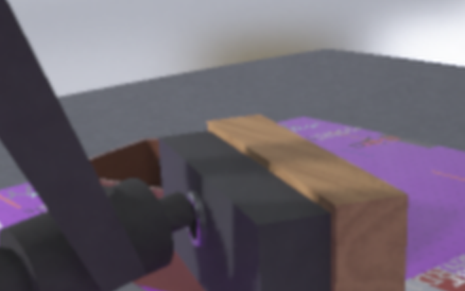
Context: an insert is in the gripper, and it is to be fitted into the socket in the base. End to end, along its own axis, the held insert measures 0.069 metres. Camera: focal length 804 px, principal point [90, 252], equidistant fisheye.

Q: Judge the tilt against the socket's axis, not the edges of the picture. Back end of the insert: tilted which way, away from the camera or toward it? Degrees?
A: Toward the camera, 15°
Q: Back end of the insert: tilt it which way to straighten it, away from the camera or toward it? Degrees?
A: Away from the camera, 15°
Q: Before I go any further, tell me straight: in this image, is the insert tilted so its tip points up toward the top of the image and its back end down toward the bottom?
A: Yes
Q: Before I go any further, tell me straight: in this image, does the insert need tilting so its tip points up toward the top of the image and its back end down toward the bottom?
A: No
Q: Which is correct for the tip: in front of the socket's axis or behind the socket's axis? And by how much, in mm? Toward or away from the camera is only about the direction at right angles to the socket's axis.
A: Hard to tell from this view: probably between 2 mm in front and 9 mm behind. I'd look again from closer, or from another side.
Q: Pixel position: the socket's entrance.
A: [191, 220]
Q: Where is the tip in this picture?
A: [183, 208]
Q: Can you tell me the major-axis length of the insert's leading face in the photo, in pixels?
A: 35 px
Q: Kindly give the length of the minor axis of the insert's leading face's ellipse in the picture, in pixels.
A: 16 px
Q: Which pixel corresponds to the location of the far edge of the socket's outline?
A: [187, 220]
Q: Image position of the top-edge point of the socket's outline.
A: [188, 199]
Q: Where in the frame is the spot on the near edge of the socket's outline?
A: [196, 219]
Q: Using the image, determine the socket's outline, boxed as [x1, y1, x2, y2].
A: [186, 199, 197, 240]
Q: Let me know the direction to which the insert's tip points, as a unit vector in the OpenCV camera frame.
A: [0.86, -0.36, 0.35]
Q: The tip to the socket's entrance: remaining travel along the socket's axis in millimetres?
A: 2 mm
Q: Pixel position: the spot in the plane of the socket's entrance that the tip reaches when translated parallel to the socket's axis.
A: [189, 207]
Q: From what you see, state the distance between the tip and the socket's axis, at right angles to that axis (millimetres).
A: 4 mm
